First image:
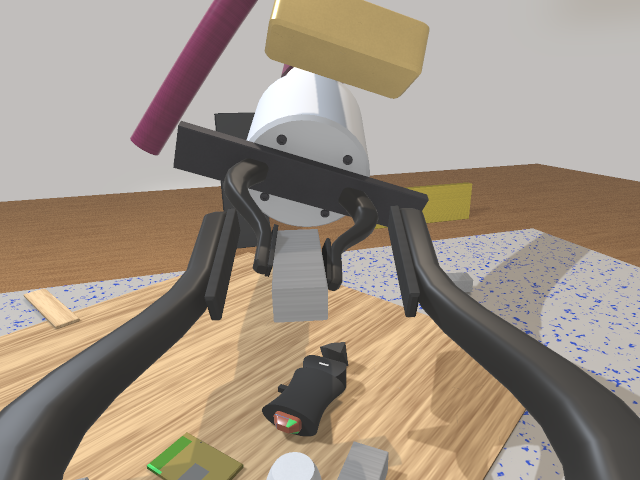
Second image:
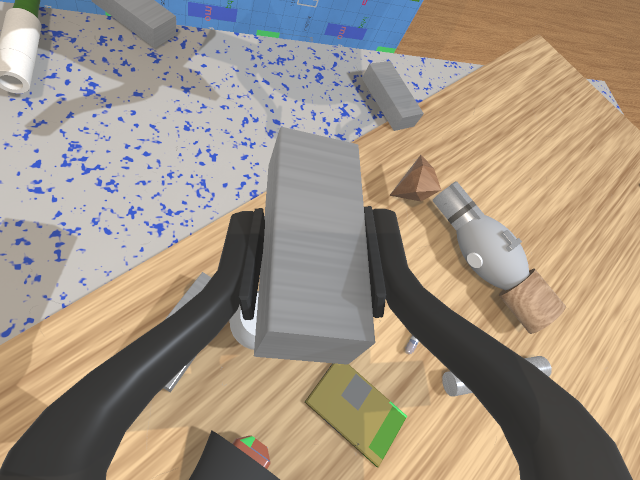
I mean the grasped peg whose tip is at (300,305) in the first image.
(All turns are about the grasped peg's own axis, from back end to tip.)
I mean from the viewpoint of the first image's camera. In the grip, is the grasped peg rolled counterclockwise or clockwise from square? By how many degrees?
Counterclockwise, 18.4 degrees
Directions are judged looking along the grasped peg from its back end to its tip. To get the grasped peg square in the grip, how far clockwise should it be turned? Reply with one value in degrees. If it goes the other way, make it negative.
-18.4
